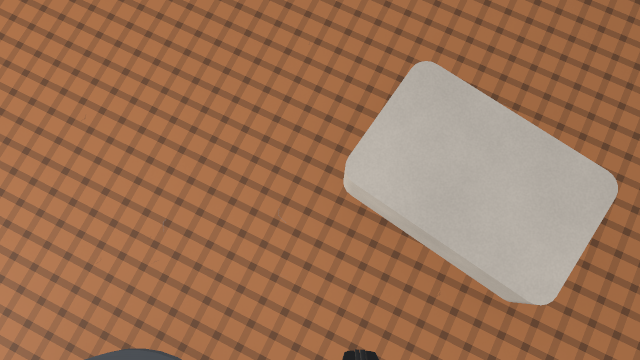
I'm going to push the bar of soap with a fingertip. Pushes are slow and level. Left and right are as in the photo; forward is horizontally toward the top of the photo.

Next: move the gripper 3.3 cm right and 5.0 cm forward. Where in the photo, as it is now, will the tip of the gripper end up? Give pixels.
(453, 207)

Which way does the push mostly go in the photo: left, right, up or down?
up

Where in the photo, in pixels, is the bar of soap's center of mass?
(470, 183)

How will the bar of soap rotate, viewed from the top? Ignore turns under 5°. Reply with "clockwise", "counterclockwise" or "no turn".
no turn
